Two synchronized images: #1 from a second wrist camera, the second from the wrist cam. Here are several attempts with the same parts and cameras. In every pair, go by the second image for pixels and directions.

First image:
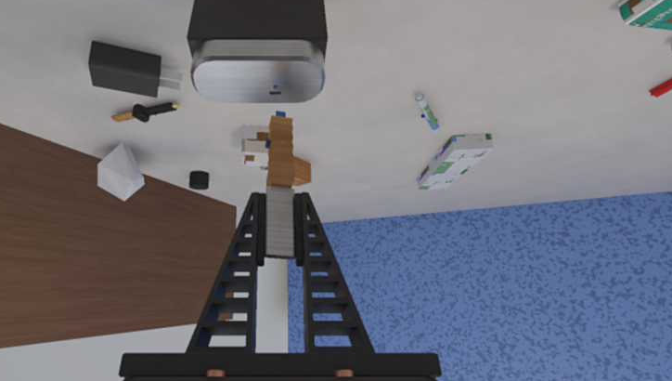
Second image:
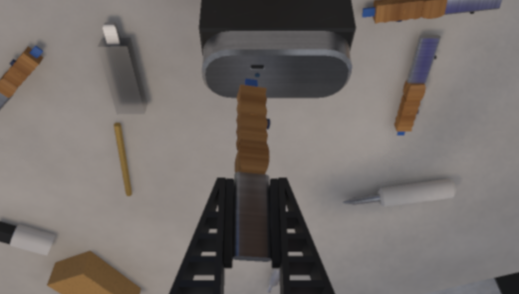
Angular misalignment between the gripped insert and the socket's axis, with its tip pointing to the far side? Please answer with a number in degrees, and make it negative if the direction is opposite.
-0.6
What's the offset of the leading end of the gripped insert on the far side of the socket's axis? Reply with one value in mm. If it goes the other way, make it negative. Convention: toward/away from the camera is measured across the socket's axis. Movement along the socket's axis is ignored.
-3
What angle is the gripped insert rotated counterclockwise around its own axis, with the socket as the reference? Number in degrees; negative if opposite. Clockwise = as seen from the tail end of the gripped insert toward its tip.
-11.9
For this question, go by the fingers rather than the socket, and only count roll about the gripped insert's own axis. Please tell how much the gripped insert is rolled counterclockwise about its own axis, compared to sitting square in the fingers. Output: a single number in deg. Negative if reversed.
-11.9
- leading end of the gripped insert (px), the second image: x=251, y=80
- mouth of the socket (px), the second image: x=257, y=67
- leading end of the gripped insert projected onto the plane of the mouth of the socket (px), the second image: x=251, y=62

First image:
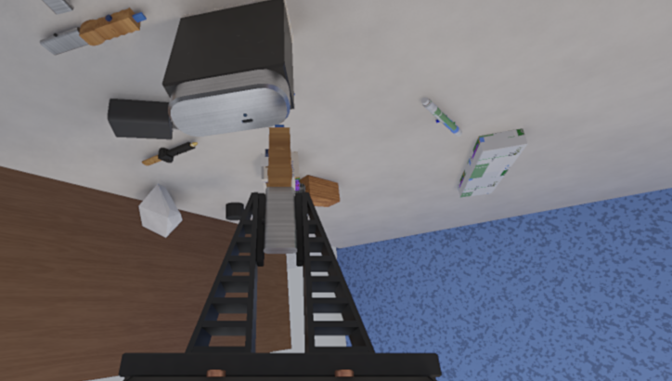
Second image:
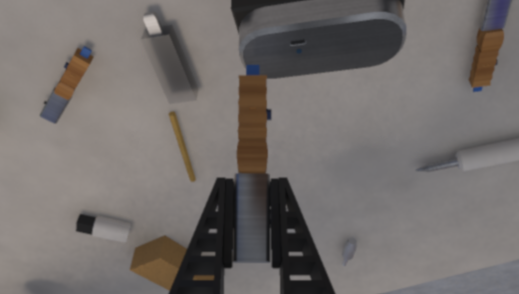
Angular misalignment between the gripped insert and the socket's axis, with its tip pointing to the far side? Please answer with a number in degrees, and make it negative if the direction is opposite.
-7.1
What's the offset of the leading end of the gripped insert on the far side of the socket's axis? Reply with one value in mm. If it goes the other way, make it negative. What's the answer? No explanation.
+3
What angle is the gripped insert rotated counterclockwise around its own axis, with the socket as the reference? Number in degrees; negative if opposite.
-11.2
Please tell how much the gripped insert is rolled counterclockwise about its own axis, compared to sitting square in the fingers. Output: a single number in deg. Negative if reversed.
0.0
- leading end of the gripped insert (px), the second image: x=252, y=65
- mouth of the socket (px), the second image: x=297, y=42
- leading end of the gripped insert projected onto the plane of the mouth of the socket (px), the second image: x=252, y=50
